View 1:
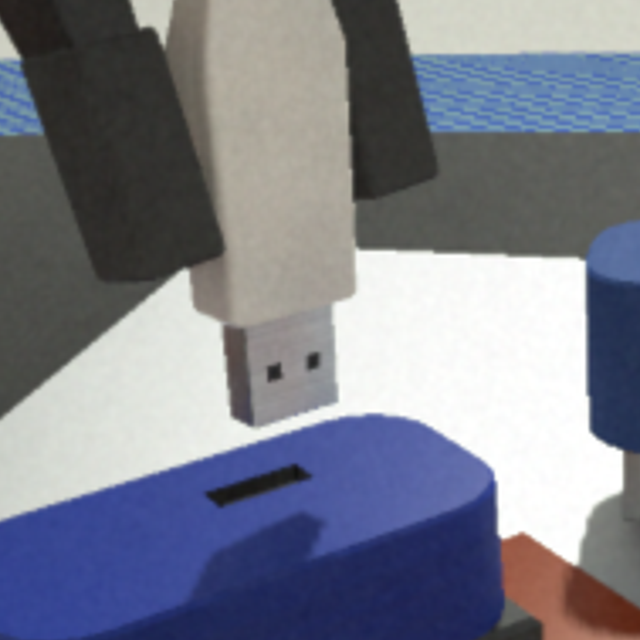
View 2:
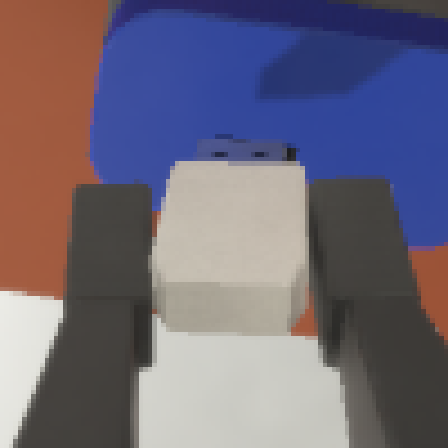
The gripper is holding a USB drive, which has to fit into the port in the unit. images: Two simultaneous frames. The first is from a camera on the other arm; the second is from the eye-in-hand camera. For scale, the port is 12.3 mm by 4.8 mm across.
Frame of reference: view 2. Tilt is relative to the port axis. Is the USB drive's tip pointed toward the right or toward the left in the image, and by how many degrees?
Toward the right, 3.9°
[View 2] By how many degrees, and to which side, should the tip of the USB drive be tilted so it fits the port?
3.9° to the left
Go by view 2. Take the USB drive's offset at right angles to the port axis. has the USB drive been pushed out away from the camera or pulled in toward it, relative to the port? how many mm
pulled in toward the camera, 4.6 mm
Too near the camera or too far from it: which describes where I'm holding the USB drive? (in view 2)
Too near the camera.
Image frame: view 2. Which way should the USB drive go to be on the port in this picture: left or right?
right
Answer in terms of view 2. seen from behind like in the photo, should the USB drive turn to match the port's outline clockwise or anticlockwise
clockwise
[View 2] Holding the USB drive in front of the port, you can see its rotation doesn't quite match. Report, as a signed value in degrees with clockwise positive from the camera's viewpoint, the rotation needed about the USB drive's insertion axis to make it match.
+9.8 degrees
